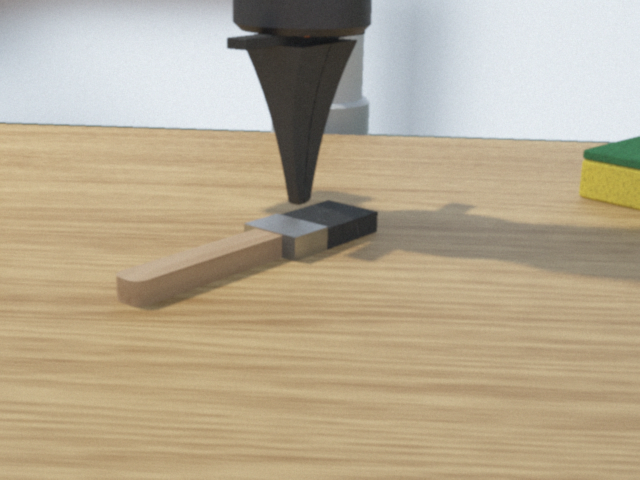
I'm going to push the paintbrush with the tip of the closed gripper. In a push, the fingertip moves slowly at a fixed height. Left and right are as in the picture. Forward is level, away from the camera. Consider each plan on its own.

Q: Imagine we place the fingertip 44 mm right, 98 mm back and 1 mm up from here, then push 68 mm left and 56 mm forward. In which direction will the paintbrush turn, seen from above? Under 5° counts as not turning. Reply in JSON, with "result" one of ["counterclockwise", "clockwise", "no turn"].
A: {"result": "counterclockwise"}

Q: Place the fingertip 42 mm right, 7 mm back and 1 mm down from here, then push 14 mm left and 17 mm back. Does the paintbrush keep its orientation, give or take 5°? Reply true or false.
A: true

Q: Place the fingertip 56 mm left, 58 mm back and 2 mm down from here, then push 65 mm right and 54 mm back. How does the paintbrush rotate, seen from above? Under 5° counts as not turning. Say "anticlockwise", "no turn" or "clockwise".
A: anticlockwise
